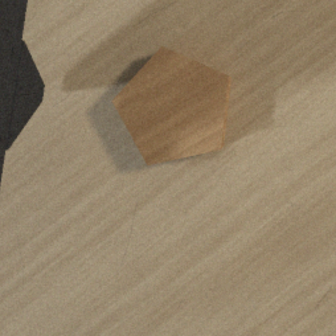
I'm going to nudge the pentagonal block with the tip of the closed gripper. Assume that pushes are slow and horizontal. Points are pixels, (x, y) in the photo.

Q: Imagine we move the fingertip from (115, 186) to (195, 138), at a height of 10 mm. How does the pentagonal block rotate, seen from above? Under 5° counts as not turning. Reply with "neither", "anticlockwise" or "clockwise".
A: anticlockwise
